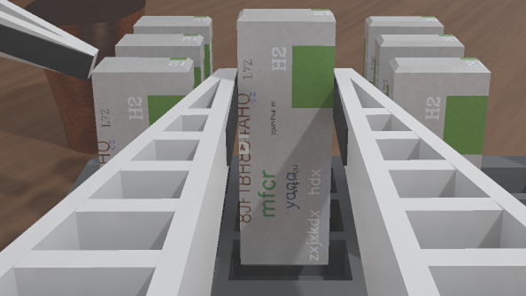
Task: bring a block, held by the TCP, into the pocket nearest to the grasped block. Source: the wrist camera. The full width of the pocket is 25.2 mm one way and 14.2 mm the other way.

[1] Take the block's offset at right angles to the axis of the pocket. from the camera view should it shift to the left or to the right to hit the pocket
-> to the right
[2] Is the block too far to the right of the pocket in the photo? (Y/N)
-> N
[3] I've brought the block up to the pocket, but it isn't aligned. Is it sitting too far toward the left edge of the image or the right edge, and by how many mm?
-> The left edge, 1.2 mm
